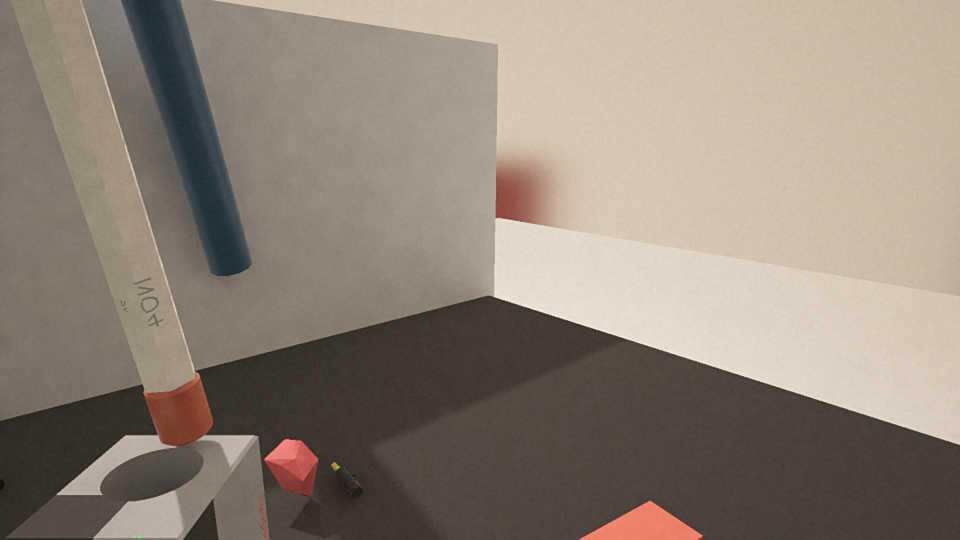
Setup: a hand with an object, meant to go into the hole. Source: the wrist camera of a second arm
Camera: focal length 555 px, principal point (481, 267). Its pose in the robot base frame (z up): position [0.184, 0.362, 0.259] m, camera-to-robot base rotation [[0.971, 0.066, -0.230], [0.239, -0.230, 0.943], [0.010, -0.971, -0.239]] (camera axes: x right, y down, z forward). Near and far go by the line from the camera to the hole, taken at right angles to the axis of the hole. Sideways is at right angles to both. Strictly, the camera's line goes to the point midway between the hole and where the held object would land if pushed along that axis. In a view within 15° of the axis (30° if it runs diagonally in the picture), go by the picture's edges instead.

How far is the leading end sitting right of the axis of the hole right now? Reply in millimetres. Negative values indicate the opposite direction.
7.1
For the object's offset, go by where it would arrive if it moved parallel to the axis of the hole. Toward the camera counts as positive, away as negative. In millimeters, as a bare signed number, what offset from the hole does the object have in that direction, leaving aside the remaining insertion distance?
-7.3
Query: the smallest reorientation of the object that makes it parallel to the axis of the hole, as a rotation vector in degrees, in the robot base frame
[-7, 4, 0]
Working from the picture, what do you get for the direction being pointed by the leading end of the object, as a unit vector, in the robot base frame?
[0.07, 0.13, -0.99]
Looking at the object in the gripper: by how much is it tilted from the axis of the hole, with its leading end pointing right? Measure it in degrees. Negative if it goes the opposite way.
8
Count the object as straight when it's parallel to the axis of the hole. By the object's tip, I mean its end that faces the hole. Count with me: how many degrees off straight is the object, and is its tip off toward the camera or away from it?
3 degrees, away from the camera.
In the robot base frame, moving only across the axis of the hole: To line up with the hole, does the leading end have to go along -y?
Yes
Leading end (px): (188, 433)
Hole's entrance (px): (153, 472)
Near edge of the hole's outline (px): (156, 496)
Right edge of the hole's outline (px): (203, 459)
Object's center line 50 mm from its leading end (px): (115, 208)
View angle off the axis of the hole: 61°
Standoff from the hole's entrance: 2.9 mm
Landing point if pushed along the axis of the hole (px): (189, 445)
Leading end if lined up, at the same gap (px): (151, 459)
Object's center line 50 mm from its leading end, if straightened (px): (155, 202)
